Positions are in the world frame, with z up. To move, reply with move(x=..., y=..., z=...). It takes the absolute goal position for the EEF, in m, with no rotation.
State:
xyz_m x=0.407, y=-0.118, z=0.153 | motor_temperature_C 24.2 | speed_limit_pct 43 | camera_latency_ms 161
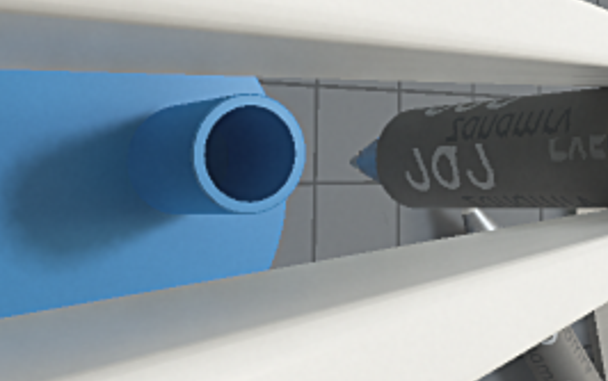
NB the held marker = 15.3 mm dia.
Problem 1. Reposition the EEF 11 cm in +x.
move(x=0.517, y=-0.118, z=0.153)
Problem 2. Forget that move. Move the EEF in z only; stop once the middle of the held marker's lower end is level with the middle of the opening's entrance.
move(x=0.407, y=-0.118, z=0.119)
